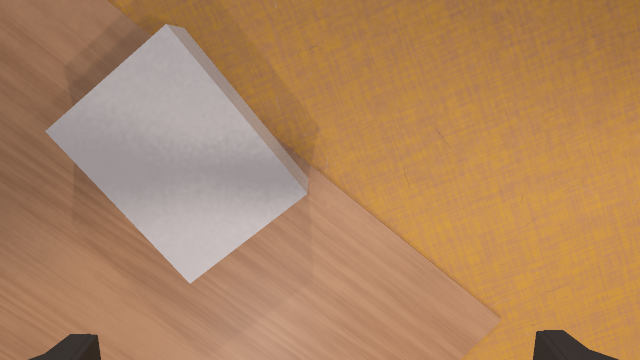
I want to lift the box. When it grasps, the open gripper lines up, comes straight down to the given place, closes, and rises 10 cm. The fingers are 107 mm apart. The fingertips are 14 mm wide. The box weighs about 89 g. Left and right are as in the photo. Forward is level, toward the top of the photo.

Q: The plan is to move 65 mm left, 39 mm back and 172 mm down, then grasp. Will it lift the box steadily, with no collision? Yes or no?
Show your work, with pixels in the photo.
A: Open fingertips: (127, 240) and (299, 239)
Their height above the table: 15 mm
Way in: clear.
The fingers overlap it by 19 mm from their tips.
They meet a corner or a slope.
That's too steep for friction to hold.
Answer: No
